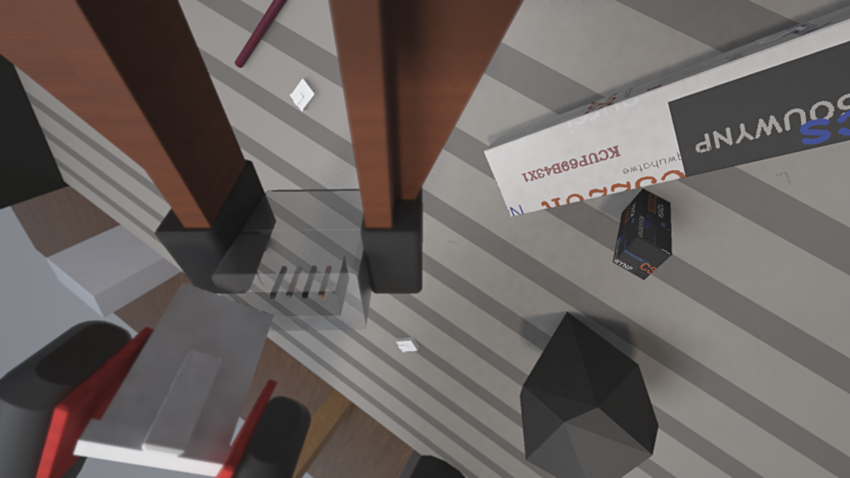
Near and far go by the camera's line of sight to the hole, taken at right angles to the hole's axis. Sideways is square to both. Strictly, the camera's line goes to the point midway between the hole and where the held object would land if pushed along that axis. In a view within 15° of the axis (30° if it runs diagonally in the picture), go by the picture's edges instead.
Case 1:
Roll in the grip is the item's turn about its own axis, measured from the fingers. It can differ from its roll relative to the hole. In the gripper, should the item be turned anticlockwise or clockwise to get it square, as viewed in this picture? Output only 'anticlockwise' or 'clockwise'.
anticlockwise
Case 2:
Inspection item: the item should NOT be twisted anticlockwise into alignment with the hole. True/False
False
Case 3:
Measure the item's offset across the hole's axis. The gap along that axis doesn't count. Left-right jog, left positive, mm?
-8.6 mm
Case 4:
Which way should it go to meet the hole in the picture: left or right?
Right
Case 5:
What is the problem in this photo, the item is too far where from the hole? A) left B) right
A
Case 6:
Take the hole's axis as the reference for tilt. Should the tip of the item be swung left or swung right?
It should be swung right.
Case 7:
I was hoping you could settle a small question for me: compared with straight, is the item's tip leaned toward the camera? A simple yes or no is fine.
Yes
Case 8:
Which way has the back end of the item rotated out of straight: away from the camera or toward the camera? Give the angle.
Away from the camera, 4.8°
